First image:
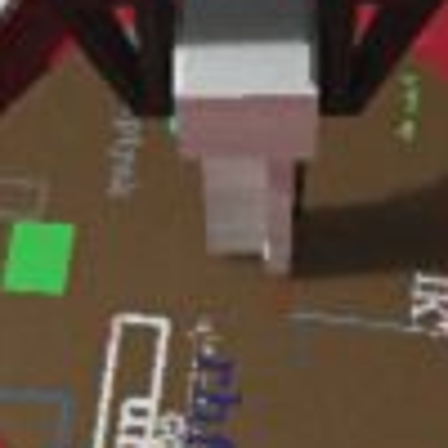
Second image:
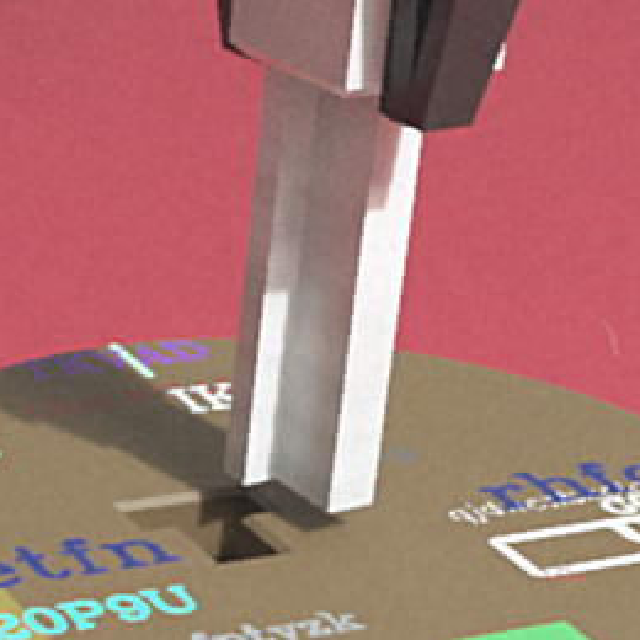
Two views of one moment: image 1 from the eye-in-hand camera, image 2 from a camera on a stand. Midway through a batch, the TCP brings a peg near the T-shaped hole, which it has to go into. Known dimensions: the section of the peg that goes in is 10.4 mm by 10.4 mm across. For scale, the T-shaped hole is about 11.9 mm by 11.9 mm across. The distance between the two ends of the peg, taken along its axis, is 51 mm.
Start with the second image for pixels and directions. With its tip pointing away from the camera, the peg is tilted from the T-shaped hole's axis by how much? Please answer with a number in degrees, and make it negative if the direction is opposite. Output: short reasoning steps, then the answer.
If it were straight, the peg would be seen about 66° from end-on
It's seen about 66° from end-on
Its tail end leans 66 - 66 = 0°
=> 0

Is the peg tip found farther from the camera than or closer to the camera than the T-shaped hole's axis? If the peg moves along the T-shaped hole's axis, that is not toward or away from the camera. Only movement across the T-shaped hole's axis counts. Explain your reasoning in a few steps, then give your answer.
The second image: tip at [310, 486], T-shaped hole at [218, 524]
The first image: tip at [248, 239], T-shaped hole at [258, 194]
Let g be the gap along the axis, d the offset away from the second image's camera, and s the offset to the right in the second image
s ≈ 7.2 mm
In the second image it looks 3.9 mm out along the axis: 0.91 g + 0.42 d - 0.01 s = 3.9
In the first image it looks -1.3 mm across the axis (right is positive): 0.79 d - 0.62 s = -1.3
Solving: g = 2.5 mm, d = 4.0 mm
=> farther

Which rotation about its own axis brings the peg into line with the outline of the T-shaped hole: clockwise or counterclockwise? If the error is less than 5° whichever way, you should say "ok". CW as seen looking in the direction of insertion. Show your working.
Across its tip, its midline runs from [260, 497] to [360, 475]
Matched to the T-shaped hole, that would run from [255, 494] to [365, 478]
So it's rolled about 7° counterclockwise
=> clockwise

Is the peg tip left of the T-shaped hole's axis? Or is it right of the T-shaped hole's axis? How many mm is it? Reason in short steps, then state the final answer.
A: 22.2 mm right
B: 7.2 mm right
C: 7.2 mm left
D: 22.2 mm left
Tip at [310, 486], T-shaped hole at [218, 524]
Gap along the axis ≈ 2.5 mm
Pushed straight in, it lands at [307, 513]
Its miss has a component of 87.1 px right
Scale that way ≈ 12.15 px/mm
Offset = 87.1 / 12.15 = 7.2 mm
=> B
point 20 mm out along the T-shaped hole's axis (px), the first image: [258, 122]
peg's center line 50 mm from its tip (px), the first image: [245, 38]
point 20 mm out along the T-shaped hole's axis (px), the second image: [242, 296]
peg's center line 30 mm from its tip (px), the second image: [353, 133]
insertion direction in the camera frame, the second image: [-0.03, 0.88, 0.48]
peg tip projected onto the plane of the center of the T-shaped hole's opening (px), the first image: [248, 247]
